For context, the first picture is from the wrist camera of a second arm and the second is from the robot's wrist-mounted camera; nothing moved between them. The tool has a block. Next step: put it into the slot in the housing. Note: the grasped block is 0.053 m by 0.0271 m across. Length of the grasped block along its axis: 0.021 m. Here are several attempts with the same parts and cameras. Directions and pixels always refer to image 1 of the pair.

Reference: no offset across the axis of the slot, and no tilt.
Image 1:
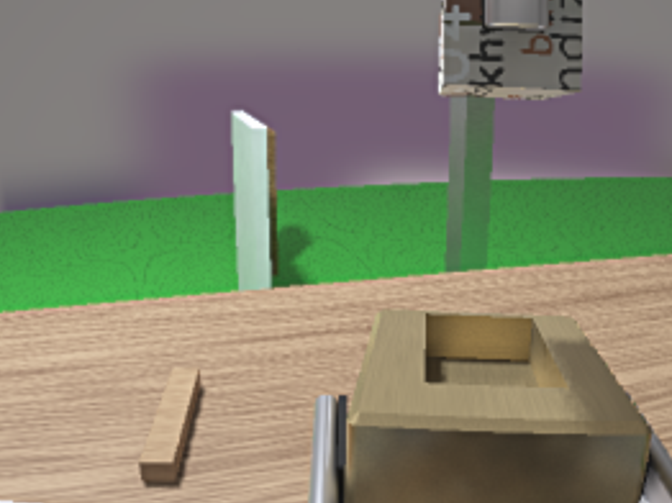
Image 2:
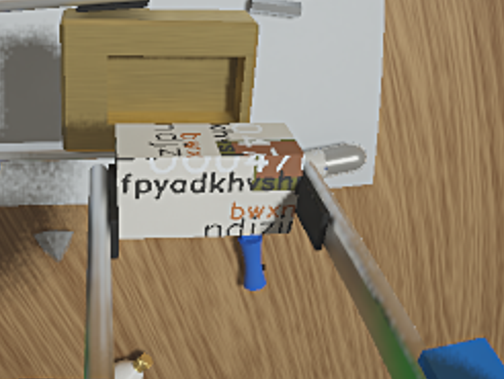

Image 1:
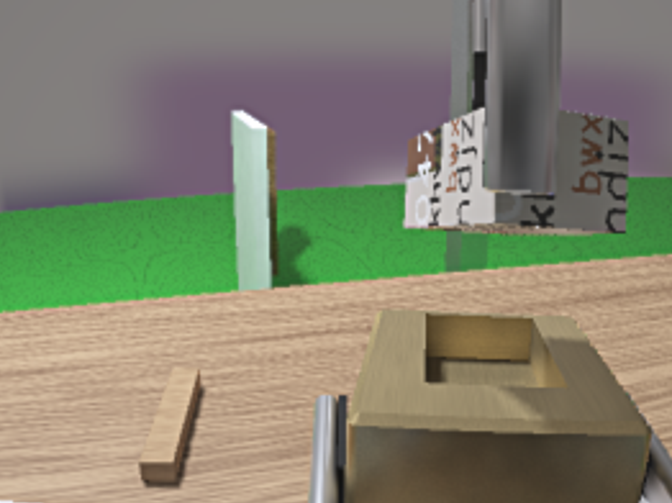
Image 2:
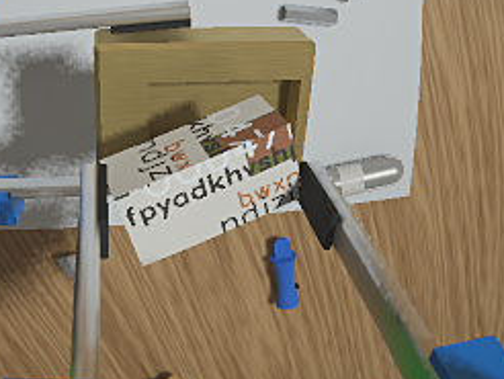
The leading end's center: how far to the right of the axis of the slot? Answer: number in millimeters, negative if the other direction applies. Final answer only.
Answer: 1.7
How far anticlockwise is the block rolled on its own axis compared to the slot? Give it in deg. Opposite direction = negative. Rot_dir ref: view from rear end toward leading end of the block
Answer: 18
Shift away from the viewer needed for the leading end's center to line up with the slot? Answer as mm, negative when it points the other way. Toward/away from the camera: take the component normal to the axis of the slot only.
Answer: 16.5
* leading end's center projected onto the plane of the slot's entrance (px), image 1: [492, 367]
